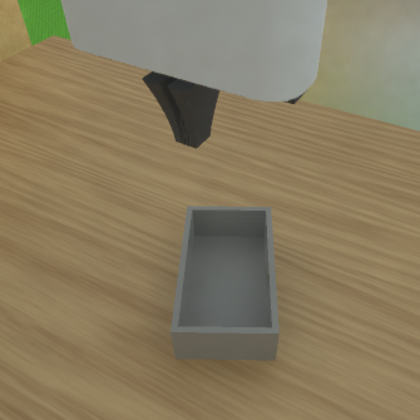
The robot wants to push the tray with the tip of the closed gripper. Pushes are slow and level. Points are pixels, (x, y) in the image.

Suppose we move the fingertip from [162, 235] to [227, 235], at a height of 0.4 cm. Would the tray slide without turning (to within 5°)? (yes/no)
no
